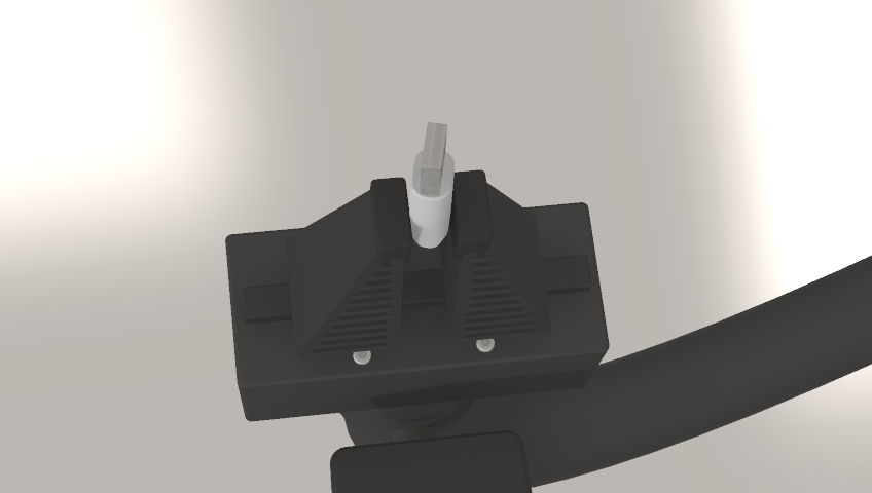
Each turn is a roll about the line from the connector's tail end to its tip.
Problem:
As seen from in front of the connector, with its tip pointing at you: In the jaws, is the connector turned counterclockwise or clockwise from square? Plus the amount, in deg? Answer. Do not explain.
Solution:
14.5° clockwise
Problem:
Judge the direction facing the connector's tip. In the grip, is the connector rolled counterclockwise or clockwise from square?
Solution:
clockwise
